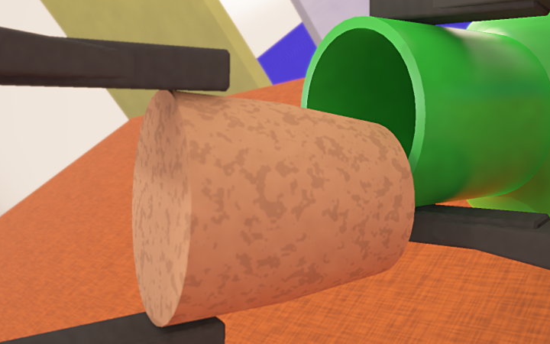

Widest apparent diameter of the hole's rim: 174 px
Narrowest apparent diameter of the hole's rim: 108 px
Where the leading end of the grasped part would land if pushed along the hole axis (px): (376, 196)
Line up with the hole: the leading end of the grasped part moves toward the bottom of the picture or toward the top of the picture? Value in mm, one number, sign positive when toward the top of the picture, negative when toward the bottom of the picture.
+15.0
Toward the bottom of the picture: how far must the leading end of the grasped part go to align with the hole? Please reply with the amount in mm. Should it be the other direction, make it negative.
-15.0
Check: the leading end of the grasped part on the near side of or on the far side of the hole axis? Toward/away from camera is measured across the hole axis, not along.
Near side
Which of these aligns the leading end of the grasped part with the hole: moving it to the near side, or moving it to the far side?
Far side
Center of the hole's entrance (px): (354, 114)
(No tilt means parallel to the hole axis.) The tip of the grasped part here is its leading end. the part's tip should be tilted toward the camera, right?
no
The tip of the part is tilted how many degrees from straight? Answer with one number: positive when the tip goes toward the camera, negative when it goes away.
+6°
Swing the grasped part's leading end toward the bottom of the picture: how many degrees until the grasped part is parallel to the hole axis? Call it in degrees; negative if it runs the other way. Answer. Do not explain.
-3
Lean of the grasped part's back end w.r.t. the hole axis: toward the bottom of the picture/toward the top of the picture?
Up
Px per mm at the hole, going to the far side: 3.4
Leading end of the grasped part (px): (368, 196)
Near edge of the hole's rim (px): (415, 106)
